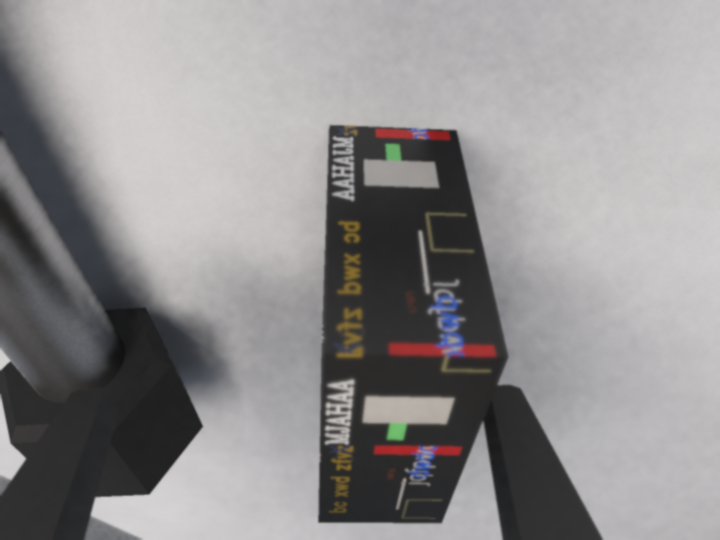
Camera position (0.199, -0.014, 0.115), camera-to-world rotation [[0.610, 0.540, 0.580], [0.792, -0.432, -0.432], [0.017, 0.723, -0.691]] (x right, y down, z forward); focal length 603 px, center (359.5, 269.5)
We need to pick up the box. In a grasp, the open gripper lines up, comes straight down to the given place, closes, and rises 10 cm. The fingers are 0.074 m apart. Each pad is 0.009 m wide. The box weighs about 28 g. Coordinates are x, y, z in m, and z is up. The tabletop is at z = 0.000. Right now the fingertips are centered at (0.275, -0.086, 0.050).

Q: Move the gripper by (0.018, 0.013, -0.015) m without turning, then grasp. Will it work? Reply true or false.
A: true

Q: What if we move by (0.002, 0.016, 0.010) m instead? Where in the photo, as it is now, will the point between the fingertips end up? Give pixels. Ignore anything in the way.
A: (370, 419)
